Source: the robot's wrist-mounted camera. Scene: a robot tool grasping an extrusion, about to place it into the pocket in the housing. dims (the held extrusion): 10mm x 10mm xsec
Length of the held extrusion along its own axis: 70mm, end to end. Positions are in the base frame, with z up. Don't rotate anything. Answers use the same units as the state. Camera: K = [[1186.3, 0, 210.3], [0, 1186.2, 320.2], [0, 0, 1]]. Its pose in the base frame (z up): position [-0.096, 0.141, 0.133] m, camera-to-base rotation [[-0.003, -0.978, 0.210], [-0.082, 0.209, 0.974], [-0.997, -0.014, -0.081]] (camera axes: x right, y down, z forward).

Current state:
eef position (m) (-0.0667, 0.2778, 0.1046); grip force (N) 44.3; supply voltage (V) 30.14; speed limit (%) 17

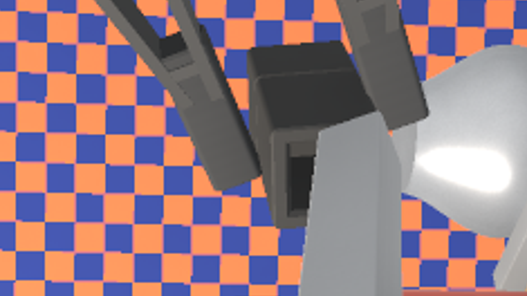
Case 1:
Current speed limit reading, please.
17%
